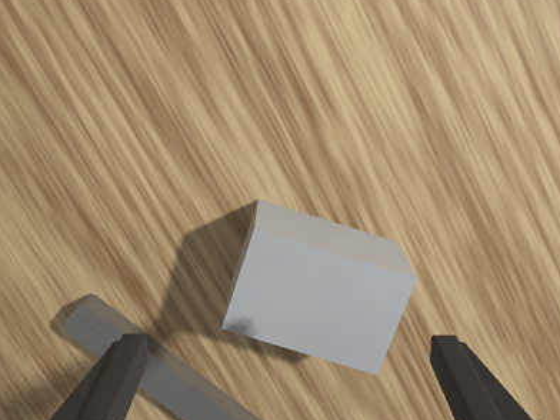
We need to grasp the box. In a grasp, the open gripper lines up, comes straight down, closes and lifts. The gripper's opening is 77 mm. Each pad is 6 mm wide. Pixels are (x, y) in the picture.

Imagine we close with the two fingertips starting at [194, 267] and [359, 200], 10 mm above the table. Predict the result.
It slips out as the fingers close.
